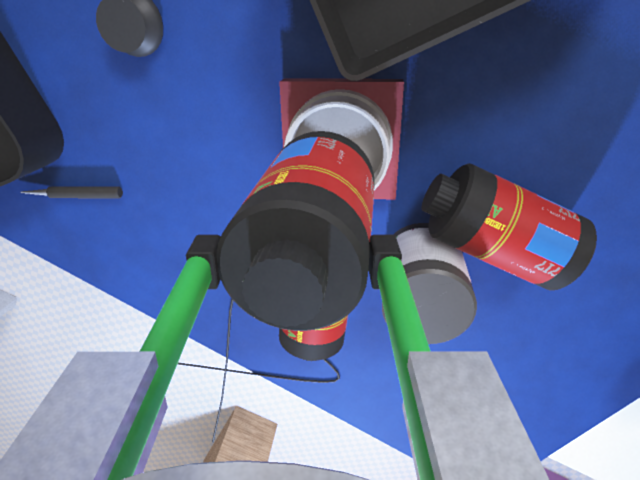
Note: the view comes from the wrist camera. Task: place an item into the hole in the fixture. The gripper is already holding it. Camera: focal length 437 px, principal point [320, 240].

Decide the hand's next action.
Shift the item 2.0 mm right. Then guide it straight in.

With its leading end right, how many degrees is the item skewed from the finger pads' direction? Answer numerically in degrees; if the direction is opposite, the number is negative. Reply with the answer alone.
8

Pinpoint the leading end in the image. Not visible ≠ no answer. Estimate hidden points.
[323, 181]

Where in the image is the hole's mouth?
[335, 156]

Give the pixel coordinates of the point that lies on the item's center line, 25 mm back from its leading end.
[316, 199]

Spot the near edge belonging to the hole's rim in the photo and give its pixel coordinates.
[351, 110]

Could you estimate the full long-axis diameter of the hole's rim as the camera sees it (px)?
94

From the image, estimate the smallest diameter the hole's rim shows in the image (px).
91

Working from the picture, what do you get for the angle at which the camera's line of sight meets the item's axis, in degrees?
22

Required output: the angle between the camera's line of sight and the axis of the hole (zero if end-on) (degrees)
18

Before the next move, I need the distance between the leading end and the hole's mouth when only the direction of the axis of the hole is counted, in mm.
45.1

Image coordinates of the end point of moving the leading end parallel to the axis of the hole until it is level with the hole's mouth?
[332, 155]
